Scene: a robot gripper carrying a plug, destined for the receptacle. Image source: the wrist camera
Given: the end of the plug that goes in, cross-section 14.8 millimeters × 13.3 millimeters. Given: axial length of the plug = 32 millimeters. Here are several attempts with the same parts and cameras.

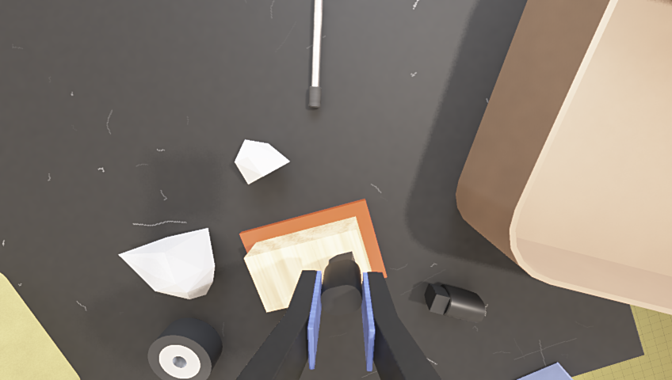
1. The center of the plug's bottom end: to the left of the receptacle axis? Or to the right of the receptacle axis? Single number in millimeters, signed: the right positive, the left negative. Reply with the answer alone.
0.0

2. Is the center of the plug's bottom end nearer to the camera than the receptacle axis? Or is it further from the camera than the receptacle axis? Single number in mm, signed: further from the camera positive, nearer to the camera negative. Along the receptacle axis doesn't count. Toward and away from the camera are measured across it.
0.0

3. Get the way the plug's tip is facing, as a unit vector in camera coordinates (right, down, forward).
[0.05, -0.25, 0.97]

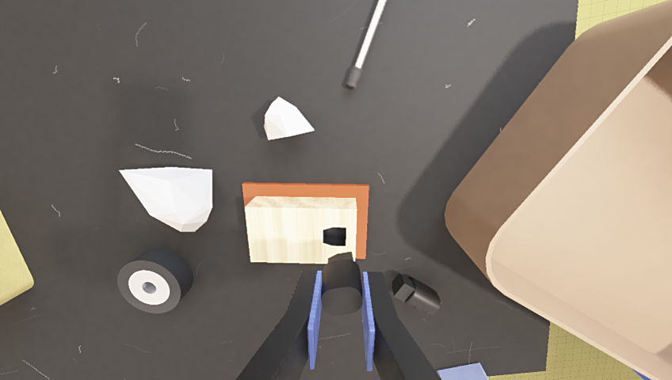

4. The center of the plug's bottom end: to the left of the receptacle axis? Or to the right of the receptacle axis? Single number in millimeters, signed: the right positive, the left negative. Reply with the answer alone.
5.2

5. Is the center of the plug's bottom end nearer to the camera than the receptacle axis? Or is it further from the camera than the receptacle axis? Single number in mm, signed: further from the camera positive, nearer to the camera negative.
8.0

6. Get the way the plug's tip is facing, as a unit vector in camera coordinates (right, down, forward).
[0.02, -0.30, 0.95]
